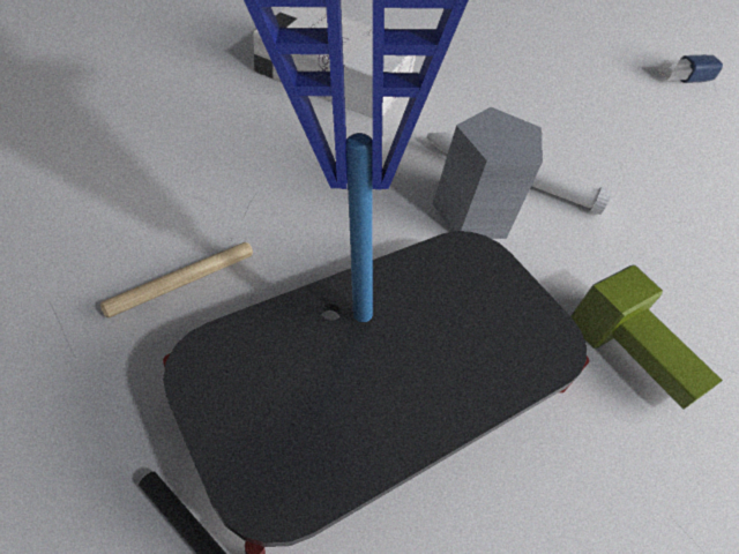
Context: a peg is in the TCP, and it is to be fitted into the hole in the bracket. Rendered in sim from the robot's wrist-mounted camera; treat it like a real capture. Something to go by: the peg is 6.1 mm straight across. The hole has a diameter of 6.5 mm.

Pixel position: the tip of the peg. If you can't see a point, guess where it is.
[362, 315]
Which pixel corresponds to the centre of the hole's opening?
[331, 311]
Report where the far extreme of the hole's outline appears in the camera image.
[332, 303]
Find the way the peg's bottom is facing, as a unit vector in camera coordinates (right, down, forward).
[0.00, 0.64, 0.77]
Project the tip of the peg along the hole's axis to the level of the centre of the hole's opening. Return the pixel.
[361, 319]
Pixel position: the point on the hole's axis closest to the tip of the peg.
[331, 307]
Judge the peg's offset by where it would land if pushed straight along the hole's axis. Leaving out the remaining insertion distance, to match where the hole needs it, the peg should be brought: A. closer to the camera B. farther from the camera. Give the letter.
B
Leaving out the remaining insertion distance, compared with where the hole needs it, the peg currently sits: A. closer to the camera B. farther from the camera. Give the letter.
A
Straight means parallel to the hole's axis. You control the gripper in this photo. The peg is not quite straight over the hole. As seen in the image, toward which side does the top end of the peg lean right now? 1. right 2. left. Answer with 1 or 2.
2
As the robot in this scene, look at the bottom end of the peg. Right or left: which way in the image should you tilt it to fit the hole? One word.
left
